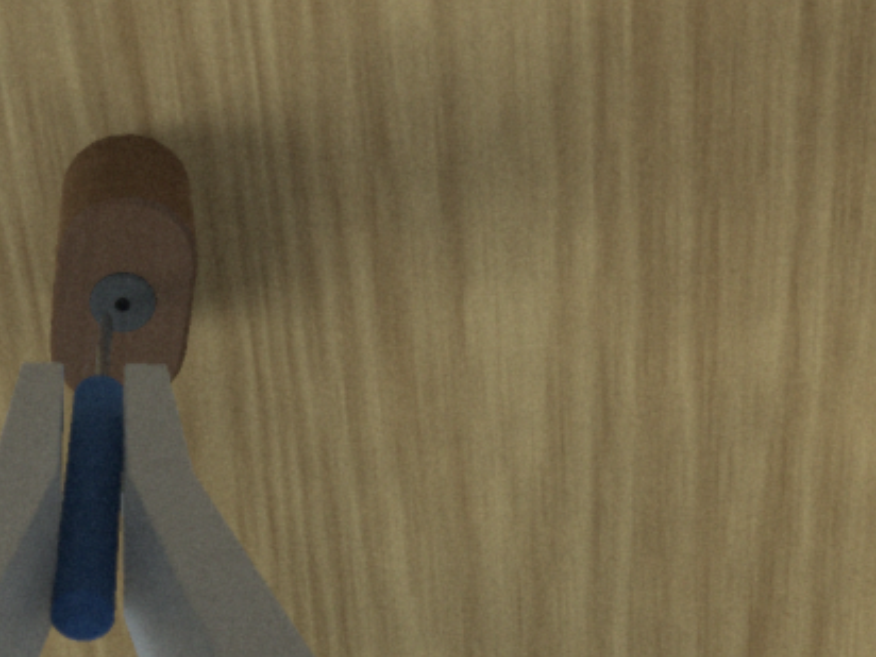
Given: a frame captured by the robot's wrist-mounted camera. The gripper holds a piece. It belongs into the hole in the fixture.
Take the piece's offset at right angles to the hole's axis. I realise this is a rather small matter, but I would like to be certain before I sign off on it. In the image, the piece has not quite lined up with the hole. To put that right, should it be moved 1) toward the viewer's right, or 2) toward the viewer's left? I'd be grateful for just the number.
1

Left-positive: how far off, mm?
2 mm

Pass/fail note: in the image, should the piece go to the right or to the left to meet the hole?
To the right

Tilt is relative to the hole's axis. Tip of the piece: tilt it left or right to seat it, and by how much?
Left by 2°
